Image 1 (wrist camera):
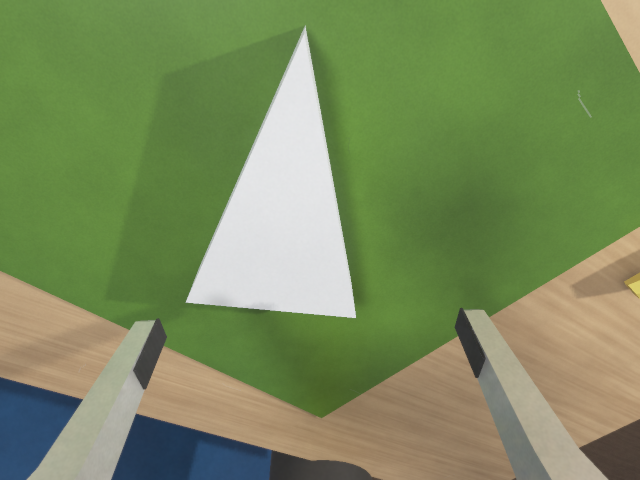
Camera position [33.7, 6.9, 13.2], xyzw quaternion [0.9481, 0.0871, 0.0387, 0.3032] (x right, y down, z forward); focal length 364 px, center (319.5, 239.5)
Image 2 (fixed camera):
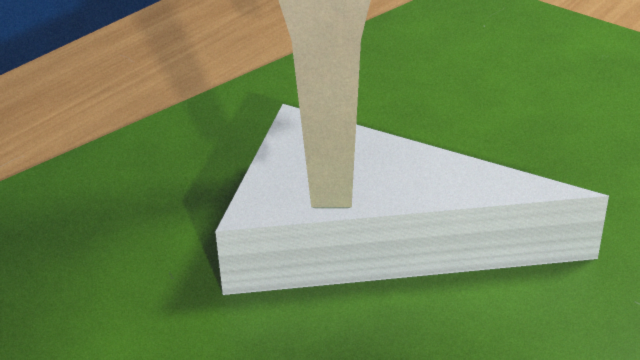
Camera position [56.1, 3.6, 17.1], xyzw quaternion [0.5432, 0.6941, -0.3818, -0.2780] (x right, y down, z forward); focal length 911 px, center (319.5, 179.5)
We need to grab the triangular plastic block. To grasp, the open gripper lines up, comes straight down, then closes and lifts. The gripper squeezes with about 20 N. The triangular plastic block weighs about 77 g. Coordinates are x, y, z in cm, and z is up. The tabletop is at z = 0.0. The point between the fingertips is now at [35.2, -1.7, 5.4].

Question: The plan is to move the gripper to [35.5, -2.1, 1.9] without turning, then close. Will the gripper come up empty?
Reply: Yes
